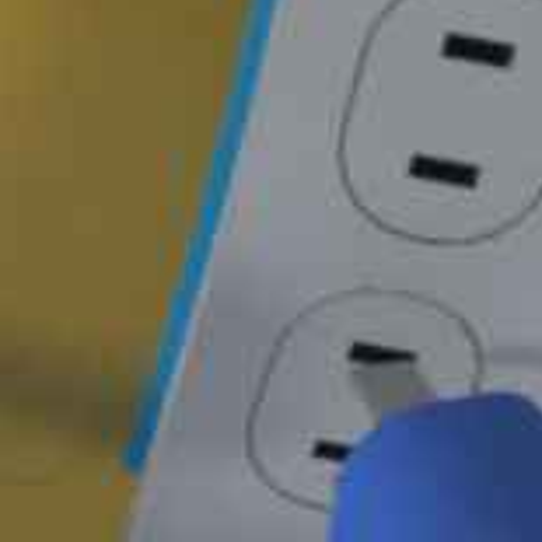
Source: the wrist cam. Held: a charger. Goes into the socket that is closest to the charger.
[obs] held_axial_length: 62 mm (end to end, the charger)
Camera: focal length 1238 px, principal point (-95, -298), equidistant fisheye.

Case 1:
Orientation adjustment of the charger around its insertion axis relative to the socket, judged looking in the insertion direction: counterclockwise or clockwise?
clockwise
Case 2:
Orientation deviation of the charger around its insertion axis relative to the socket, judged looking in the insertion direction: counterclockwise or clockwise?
counterclockwise
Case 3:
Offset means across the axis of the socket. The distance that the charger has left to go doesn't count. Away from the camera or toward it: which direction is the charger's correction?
Away from the camera.
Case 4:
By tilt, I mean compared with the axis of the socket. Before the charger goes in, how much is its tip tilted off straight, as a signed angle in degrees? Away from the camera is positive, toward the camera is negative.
-5°
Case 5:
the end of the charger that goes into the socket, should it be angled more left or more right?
right
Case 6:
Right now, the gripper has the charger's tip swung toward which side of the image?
Left
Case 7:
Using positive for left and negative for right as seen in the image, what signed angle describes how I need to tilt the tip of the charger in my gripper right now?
-18°
